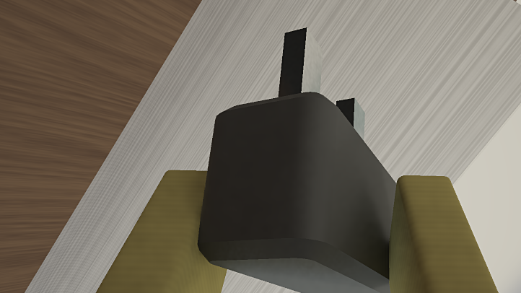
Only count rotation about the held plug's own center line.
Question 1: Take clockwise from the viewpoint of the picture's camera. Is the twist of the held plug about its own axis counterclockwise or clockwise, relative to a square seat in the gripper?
Counterclockwise
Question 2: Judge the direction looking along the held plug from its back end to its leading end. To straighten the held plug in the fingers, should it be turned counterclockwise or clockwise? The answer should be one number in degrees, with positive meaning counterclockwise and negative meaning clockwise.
-24.6
